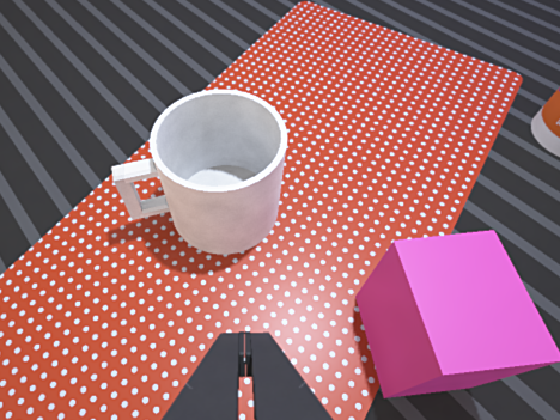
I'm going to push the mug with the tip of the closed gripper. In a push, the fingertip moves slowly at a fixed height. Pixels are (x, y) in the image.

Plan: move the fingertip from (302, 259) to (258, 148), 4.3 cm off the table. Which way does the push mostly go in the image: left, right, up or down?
up

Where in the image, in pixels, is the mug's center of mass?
(215, 183)

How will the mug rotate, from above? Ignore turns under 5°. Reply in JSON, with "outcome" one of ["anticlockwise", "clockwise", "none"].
{"outcome": "anticlockwise"}
